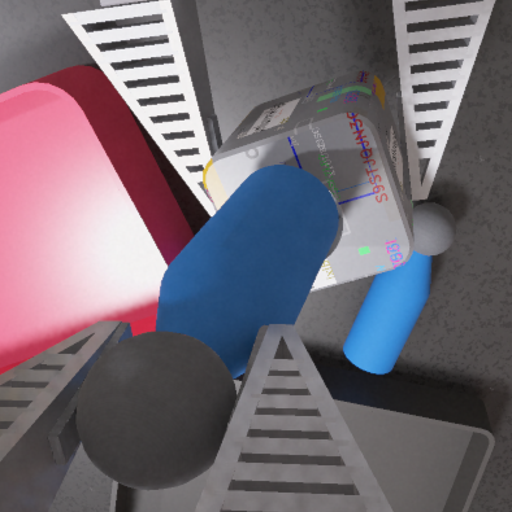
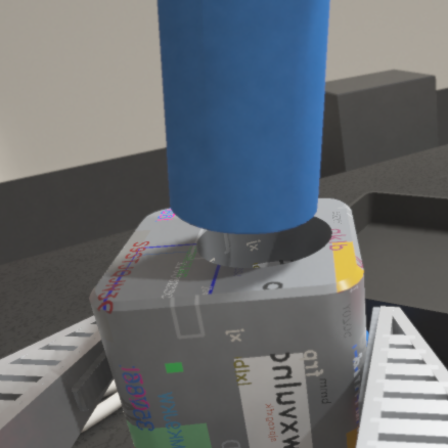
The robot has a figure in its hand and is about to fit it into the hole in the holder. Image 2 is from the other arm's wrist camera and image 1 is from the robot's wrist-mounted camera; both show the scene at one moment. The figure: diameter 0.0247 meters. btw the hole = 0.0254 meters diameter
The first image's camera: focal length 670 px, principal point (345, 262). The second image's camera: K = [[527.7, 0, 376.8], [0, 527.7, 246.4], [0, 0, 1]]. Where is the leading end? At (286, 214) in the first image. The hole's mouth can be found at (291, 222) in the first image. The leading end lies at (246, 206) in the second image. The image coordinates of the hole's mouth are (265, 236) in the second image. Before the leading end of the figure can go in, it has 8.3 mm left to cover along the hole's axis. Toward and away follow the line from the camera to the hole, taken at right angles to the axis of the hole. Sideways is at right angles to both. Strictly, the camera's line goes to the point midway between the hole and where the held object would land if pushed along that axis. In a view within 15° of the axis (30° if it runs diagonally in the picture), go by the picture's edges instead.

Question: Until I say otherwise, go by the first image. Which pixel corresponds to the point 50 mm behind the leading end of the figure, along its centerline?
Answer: (205, 338)
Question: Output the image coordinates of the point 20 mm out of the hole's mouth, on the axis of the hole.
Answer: (278, 258)
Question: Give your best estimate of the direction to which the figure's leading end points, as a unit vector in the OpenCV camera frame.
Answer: [0.19, -0.47, 0.86]
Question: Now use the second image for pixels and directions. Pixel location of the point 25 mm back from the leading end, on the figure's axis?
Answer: (246, 55)
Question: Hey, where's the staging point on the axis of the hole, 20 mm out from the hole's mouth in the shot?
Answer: (252, 131)
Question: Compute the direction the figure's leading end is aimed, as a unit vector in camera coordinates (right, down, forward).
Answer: [-0.10, 0.90, 0.42]
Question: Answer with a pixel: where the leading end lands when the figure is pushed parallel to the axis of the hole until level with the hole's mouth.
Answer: (252, 248)
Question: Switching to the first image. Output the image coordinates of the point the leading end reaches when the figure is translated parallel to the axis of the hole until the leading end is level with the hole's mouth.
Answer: (291, 201)
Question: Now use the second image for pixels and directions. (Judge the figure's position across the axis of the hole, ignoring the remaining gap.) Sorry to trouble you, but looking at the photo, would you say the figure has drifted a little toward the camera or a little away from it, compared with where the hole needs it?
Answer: toward
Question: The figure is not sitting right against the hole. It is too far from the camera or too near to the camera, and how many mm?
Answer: Too near to the camera, by 4.8 mm.
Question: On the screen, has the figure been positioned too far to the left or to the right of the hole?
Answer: It has been positioned too far to the left.
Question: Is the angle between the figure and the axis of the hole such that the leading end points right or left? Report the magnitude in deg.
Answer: left, 7°
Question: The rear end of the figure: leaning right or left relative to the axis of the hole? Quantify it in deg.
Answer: right, 7°
